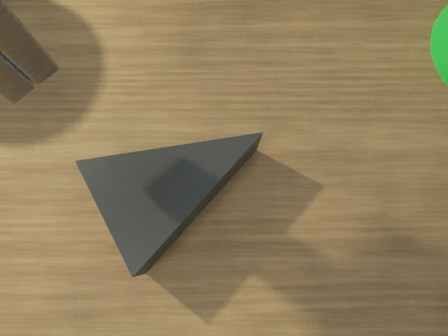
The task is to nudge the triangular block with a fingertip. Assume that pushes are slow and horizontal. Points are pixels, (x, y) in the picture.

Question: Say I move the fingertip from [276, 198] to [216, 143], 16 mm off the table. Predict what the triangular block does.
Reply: It slides, and turns counterclockwise by about 25° (seen from above).
